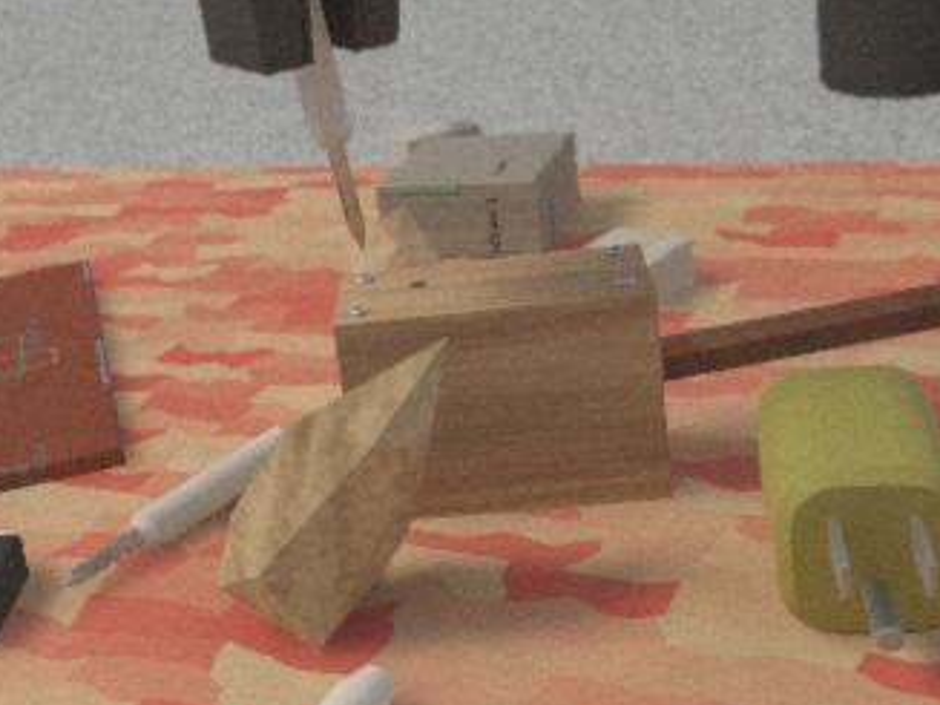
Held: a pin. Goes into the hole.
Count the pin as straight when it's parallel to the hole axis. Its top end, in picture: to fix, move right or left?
right
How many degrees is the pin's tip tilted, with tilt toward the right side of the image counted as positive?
6°
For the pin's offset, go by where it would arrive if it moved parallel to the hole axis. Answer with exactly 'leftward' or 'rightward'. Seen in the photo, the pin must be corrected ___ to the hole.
rightward
